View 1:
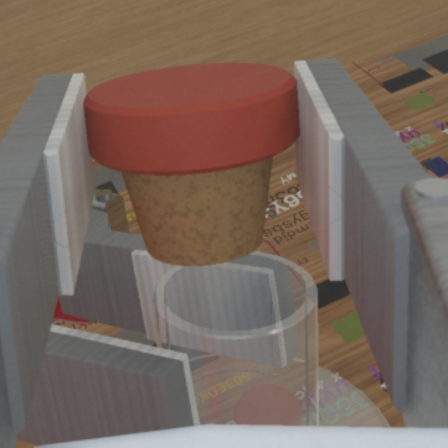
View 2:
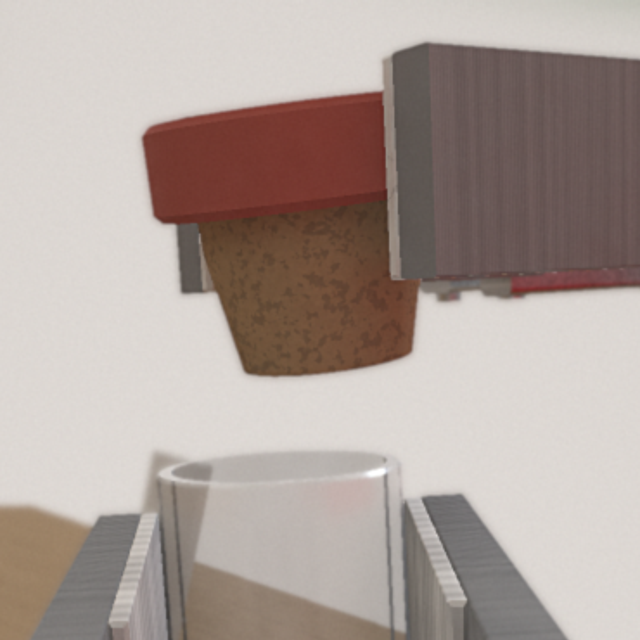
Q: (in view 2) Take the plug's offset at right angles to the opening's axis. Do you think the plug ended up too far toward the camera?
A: Yes
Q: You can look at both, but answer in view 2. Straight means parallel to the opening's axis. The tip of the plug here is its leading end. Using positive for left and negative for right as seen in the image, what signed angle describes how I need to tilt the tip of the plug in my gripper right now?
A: 3.7°
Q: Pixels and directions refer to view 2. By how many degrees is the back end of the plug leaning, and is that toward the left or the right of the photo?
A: 3.7°, toward the left.
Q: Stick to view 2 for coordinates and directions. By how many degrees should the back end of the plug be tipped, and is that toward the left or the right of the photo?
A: 3.7°, toward the right.
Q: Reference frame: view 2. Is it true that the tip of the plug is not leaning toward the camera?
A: Yes
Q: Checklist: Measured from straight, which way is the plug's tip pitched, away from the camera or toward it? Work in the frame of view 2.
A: The tip is pitched 5.5° away from the camera.
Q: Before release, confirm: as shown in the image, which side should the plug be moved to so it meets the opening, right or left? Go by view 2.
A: Left
